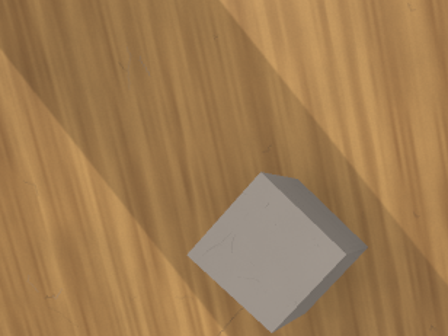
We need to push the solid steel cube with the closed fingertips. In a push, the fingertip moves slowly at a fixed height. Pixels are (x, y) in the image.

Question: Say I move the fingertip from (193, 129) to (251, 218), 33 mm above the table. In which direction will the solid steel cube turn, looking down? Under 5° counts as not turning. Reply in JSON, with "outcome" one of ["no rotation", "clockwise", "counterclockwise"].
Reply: {"outcome": "no rotation"}
